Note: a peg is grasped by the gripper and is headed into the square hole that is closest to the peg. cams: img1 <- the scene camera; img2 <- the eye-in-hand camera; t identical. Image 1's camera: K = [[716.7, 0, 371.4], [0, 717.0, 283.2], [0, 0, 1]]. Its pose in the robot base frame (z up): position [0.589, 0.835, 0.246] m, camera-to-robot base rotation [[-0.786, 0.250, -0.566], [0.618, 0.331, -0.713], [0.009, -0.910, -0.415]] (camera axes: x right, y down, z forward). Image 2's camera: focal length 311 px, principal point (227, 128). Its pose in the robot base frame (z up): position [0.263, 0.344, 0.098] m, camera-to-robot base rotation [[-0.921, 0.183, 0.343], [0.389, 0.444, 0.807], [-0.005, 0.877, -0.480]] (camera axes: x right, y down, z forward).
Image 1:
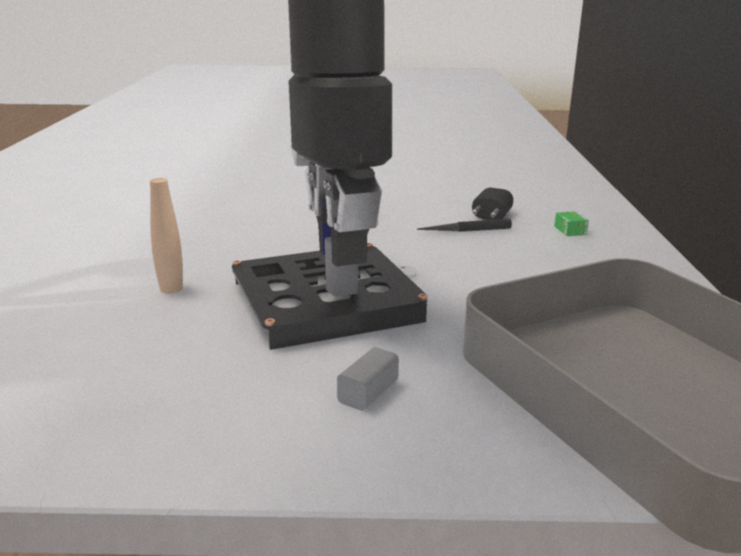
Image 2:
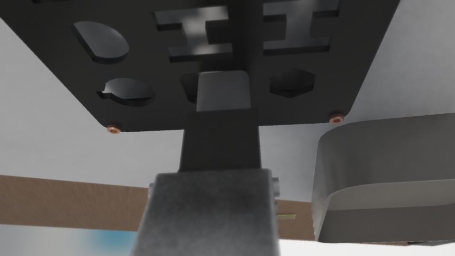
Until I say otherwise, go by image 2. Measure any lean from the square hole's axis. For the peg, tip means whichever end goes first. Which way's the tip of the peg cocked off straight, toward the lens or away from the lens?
Away
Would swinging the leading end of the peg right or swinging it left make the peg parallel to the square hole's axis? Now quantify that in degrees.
0°
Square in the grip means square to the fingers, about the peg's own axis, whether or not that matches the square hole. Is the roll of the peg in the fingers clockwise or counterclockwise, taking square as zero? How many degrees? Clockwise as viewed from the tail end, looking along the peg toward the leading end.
0°
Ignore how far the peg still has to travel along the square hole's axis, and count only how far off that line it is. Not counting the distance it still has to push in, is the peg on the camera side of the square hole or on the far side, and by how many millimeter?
On the camera side, 2 mm.
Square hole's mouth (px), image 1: (333, 293)
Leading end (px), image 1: (342, 290)
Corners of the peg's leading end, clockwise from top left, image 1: (324, 288), (350, 284), (359, 293), (333, 297)
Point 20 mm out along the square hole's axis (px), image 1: (333, 269)
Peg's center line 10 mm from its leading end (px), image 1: (342, 277)
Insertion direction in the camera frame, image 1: [-0.01, 0.91, 0.42]
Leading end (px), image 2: (225, 88)
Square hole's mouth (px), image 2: (209, 88)
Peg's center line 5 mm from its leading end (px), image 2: (225, 97)
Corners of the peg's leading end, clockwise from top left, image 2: (196, 73), (248, 69), (250, 101), (205, 104)
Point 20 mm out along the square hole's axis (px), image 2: (207, 129)
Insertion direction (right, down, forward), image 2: [0.00, -0.88, 0.48]
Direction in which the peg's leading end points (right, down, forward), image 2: [0.00, -0.83, 0.55]
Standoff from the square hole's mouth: 1 mm
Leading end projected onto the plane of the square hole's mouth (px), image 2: (225, 86)
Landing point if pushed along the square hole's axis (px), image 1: (342, 291)
